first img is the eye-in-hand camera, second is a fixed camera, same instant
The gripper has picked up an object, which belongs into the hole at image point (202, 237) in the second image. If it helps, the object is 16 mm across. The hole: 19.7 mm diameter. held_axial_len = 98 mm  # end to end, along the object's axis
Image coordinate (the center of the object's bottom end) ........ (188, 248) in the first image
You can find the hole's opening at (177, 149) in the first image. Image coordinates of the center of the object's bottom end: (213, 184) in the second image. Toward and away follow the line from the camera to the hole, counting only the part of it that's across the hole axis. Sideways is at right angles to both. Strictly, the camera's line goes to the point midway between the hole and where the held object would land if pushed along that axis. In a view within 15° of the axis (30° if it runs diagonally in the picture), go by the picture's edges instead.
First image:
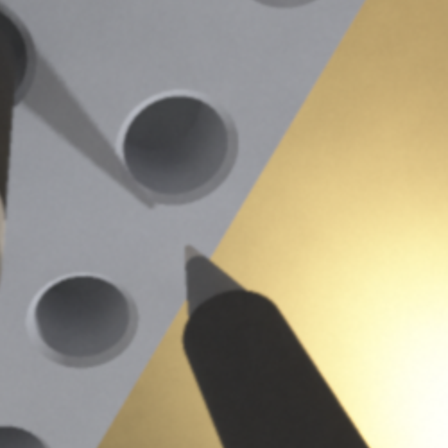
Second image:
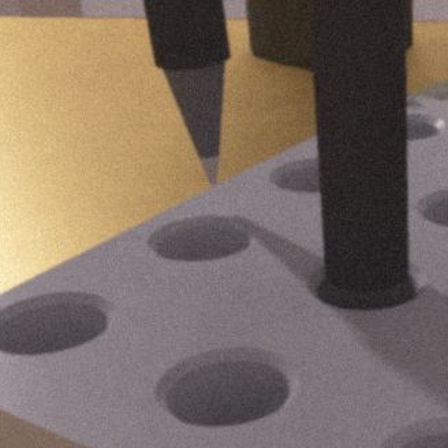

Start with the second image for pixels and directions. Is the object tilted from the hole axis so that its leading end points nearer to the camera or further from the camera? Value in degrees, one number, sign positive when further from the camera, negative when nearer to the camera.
-0.7
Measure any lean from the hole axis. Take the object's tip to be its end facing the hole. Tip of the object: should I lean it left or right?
Left.
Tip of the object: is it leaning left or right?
Right.
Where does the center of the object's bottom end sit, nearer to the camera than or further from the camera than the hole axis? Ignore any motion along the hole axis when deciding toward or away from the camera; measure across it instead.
further
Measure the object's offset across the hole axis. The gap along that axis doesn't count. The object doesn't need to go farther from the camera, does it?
No, it doesn't.
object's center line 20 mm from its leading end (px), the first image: (218, 306)
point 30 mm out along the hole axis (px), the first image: (215, 221)
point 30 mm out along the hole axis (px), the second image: (185, 96)
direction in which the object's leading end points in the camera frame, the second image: [0.06, 0.87, 0.49]
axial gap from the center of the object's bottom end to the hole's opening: 4.5 mm
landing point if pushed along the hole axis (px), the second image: (215, 202)
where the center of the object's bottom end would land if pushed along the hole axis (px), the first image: (183, 237)
